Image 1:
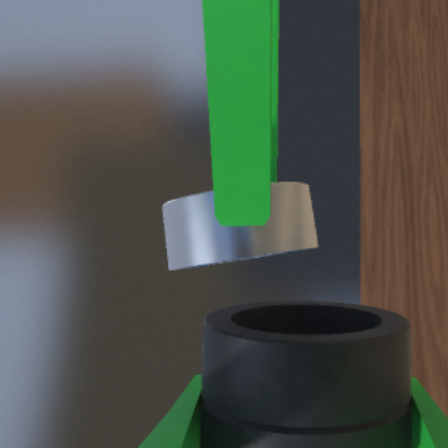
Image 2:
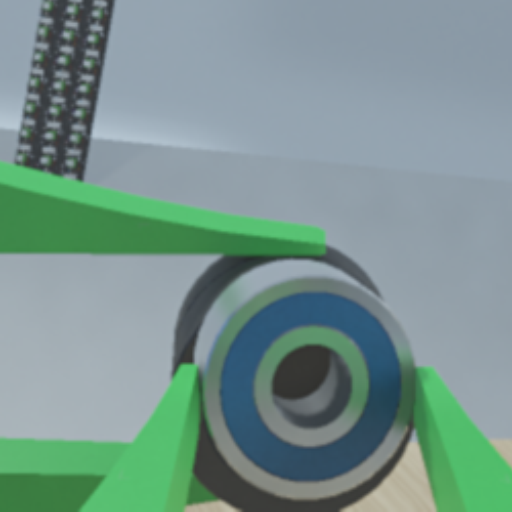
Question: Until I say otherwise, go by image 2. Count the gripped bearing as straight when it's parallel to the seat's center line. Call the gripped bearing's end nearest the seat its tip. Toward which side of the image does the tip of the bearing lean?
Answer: Left
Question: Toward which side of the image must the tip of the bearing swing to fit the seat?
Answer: Right
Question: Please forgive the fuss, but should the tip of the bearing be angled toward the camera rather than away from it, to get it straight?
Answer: Yes
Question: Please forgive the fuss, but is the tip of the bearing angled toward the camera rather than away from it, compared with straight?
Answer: No
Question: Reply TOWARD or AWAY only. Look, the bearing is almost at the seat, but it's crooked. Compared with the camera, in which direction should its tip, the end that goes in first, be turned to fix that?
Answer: TOWARD
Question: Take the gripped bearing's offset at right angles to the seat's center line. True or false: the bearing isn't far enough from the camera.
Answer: True
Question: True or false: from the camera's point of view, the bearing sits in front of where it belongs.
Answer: True
